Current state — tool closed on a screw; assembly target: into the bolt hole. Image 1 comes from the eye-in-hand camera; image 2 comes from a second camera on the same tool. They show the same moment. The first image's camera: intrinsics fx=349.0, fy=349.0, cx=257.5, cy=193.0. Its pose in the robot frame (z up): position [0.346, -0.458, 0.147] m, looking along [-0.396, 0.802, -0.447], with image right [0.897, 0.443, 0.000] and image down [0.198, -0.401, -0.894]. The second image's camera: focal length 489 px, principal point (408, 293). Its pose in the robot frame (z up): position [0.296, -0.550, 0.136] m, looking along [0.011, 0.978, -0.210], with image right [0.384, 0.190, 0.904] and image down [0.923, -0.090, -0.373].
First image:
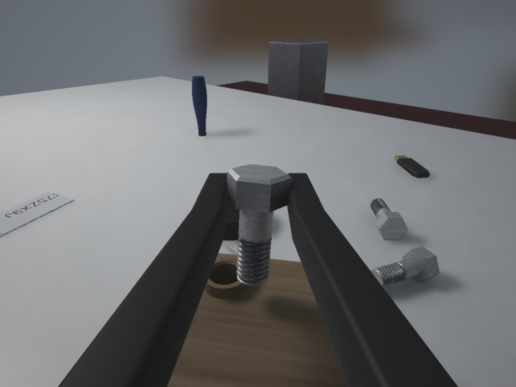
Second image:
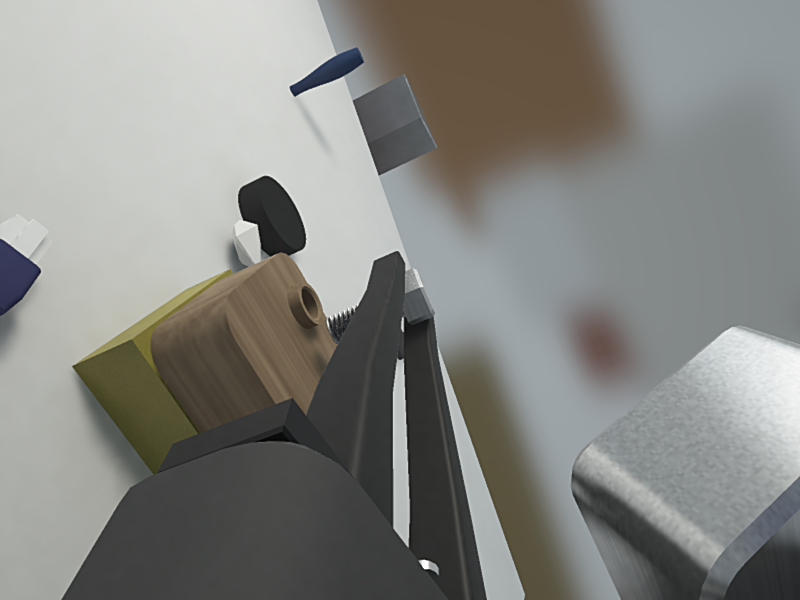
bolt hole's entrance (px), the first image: (225, 272)
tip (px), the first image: (252, 277)
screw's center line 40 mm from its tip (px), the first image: (259, 172)
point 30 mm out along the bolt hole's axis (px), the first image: (221, 205)
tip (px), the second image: (331, 331)
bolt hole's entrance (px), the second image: (311, 302)
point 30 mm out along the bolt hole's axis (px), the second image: (377, 274)
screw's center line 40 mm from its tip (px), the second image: (425, 291)
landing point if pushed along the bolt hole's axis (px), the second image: (321, 335)
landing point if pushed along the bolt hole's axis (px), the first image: (252, 287)

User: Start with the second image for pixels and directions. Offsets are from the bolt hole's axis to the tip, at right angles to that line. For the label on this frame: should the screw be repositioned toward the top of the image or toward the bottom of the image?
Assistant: Top

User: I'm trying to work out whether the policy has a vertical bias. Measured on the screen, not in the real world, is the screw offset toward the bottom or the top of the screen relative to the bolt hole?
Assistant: Bottom

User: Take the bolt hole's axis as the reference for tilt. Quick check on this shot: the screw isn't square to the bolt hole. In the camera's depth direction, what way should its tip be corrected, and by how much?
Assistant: Away from the camera, 8°

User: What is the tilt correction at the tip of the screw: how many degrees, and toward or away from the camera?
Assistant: 8° away from the camera

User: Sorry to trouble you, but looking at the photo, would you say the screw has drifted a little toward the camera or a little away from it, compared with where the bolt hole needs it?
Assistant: toward

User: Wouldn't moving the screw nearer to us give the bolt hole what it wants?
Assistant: No

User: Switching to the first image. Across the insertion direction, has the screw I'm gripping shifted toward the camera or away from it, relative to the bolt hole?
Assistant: It has shifted toward the camera.
